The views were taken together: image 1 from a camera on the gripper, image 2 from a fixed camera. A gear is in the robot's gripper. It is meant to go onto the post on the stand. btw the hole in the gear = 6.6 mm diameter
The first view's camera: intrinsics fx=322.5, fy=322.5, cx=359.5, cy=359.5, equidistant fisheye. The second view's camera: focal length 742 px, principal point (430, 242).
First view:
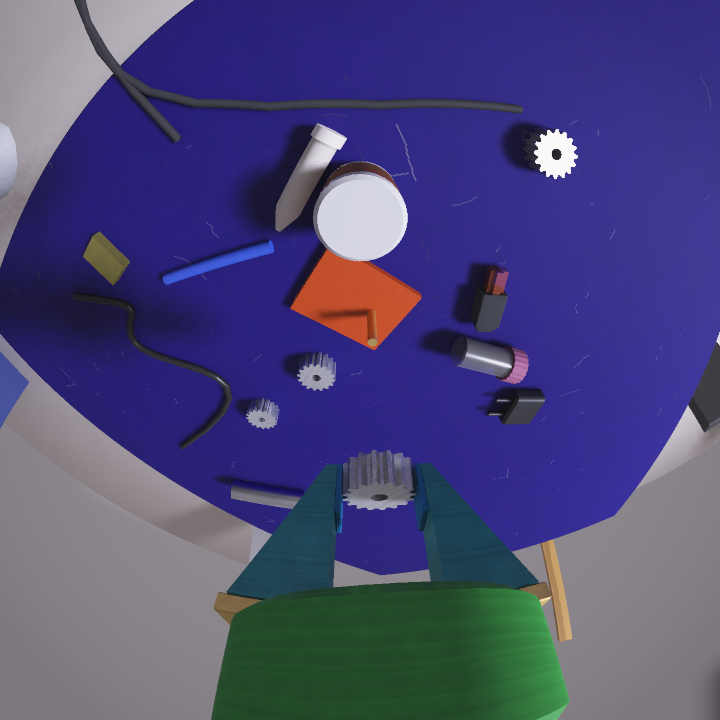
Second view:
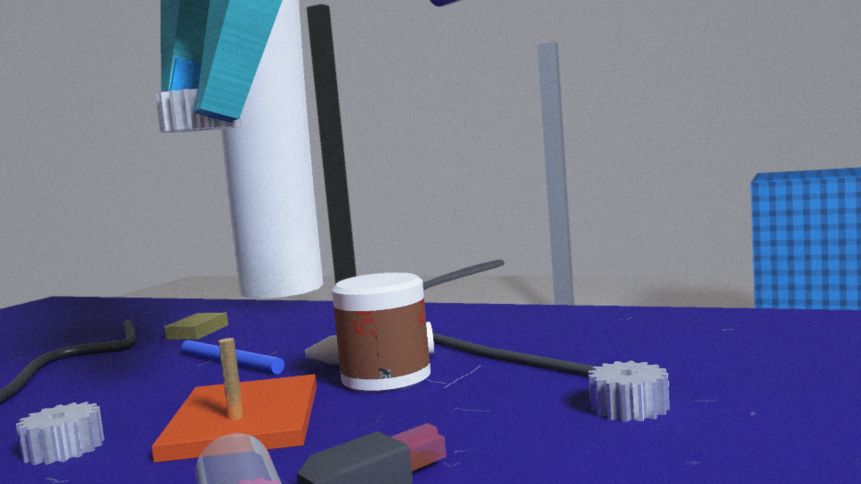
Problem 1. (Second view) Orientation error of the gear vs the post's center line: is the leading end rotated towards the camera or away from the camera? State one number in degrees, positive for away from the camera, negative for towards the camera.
0.3
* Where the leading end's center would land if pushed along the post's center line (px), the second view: (227, 339)
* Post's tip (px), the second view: (226, 340)
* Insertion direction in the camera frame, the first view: [0.00, -0.68, 0.73]
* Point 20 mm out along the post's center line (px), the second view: (219, 285)
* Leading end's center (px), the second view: (201, 129)
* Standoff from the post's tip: 7.56 cm
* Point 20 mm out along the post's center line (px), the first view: (373, 368)
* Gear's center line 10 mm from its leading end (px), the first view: (378, 490)
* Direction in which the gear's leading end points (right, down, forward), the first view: [0.00, -0.68, 0.73]
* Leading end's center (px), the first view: (378, 467)
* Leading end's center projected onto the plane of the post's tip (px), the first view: (372, 341)
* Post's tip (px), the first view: (372, 342)
